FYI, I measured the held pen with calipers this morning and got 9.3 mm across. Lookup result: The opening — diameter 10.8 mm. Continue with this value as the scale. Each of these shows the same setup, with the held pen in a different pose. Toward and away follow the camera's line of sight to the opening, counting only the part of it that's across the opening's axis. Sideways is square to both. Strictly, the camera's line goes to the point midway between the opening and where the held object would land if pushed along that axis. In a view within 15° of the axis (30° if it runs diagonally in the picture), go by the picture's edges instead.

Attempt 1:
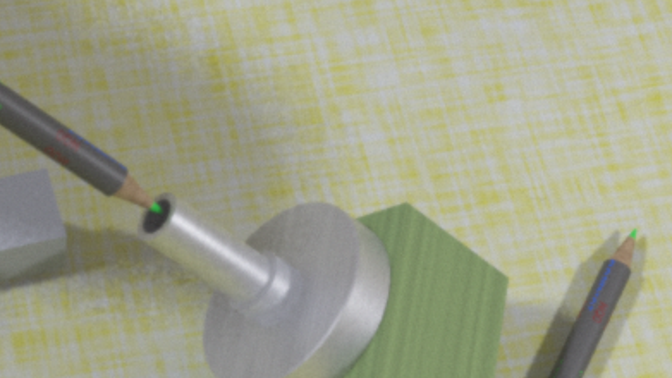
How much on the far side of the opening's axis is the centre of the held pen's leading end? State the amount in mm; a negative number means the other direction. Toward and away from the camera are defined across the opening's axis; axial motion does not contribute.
-1.2
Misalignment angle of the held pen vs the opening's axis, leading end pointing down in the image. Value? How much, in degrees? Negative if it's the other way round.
0
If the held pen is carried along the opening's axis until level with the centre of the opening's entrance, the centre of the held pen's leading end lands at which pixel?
(162, 212)
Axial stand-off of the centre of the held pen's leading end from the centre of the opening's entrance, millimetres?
0.2 mm

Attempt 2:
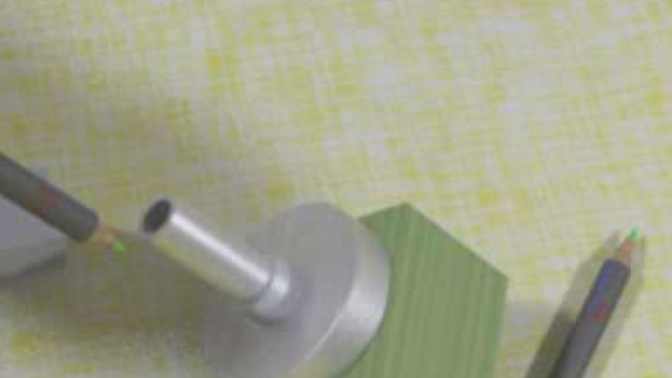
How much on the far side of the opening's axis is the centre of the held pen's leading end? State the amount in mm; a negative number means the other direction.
1.3
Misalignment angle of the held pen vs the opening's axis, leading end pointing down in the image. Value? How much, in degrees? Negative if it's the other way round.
-1
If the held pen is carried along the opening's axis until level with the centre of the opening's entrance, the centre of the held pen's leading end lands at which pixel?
(129, 253)
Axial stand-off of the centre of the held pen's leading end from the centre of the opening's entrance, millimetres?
2.4 mm
